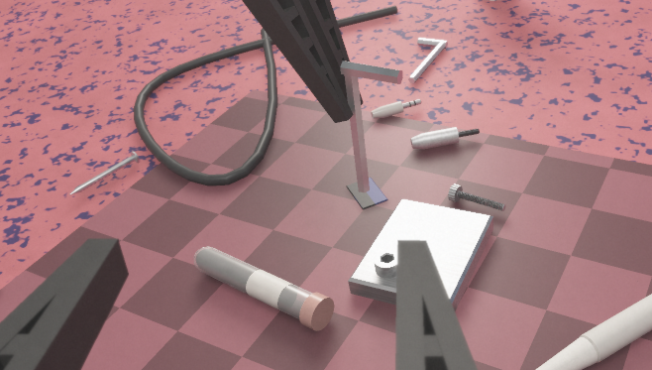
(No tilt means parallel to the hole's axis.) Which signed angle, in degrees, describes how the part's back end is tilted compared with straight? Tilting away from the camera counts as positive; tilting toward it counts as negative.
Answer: -2°

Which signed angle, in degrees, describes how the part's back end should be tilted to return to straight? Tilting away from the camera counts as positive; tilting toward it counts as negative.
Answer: +2°

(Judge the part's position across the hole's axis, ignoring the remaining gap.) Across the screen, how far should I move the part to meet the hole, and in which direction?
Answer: 5.4 mm to the right

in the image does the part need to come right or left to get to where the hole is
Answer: right

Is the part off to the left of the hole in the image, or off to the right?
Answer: It's off to the left.

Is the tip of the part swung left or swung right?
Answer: It's swung left.

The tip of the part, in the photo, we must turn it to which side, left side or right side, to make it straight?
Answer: right

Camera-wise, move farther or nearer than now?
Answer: Nearer
